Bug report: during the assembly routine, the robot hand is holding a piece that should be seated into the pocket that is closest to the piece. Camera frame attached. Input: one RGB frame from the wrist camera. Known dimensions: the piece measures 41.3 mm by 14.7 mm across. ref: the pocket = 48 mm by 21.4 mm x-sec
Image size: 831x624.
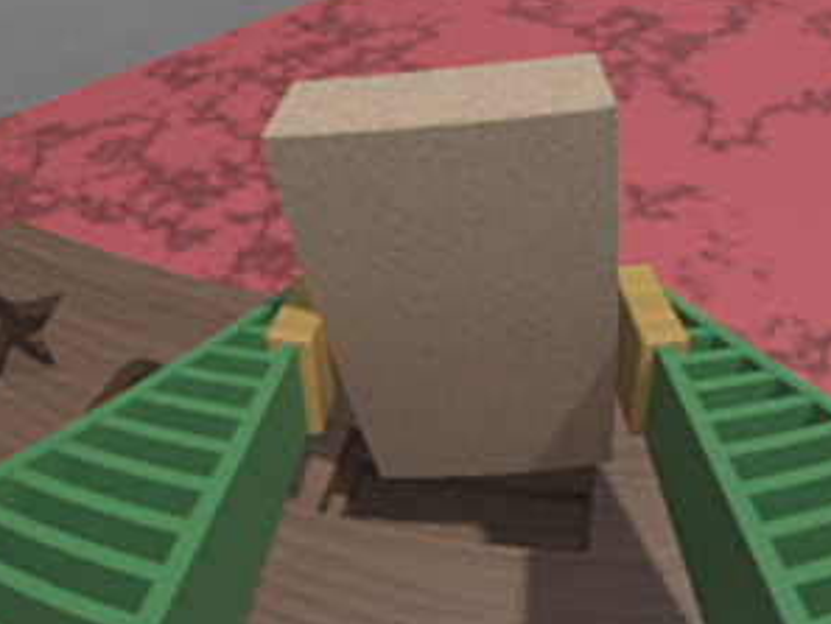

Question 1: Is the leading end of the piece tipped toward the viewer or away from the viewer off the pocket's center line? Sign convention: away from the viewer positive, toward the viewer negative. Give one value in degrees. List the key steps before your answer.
Leading end at [495, 444]
50 mm back along its center line: [463, 257]
If it were straight, that would be at [497, 259]
The difference has a component of 3.8 px away from the viewer
At about 4.64 px/mm, that's 3.8 / 4.64 = 0.8 mm
Its tail end leans asin(0.8 / 50) = 1° that way, so its leading end points toward the viewer
=> -1

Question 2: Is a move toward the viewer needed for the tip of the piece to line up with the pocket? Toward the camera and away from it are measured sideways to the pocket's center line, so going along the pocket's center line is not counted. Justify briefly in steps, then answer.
Leading end at [495, 444], pocket at [459, 491]
Gap along the axis ≈ 3.4 mm
Pushed straight in, it lands at [495, 452]
Its miss has a component of 37.8 px away from the viewer
Scale that way ≈ 4.27 px/mm
Offset = 37.8 / 4.27 = 8.9 mm
=> yes

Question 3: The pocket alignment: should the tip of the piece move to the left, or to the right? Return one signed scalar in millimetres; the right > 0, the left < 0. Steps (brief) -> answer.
Leading end at [495, 444], pocket at [459, 491]
Gap along the axis ≈ 3.4 mm
Pushed straight in, it lands at [495, 452]
Its miss has a component of 36.6 px to the right
Scale that way ≈ 5.43 px/mm
Offset = 36.6 / 5.43 = 6.7 mm
=> -6.7

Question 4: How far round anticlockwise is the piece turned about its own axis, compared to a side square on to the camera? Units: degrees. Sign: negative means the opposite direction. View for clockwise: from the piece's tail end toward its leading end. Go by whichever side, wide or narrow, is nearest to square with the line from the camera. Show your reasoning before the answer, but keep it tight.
Across its leading end, its midline runs from [389, 447] to [604, 433]
Square to the camera, that would run from [388, 457] to [601, 422]
So it's rolled about 7° clockwise
=> -7

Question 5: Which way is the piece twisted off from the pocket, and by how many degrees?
Counterclockwise, 9°

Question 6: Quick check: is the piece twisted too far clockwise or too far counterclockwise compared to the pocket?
counterclockwise
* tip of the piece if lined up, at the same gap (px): [459, 483]
